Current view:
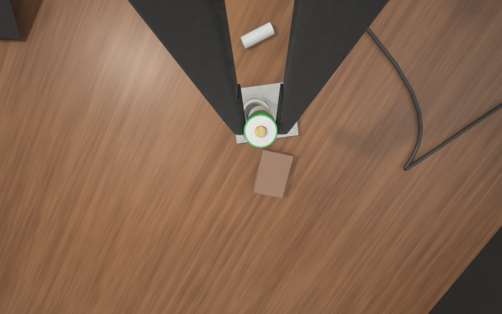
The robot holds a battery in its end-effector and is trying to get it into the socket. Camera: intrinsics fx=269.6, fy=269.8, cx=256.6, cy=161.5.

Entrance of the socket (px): (255, 113)
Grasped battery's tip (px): (260, 117)
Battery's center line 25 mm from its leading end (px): (260, 123)
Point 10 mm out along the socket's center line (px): (256, 114)
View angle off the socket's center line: 5°
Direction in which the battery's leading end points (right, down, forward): [0.01, -0.27, 0.96]
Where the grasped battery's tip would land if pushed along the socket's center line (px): (256, 110)
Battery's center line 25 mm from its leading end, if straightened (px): (263, 121)
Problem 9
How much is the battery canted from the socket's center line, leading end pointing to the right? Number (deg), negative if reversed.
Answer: 3
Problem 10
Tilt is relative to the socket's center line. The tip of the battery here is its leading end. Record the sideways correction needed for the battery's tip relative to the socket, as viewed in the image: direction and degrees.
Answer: Left, 3°
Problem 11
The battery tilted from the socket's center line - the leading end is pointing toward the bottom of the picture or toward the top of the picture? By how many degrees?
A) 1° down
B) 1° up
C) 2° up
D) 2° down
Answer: C
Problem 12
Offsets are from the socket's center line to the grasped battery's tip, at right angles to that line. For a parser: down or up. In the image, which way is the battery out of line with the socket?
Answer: up
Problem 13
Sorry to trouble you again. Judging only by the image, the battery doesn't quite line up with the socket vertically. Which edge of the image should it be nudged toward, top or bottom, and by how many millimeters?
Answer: Bottom, 2.9 mm
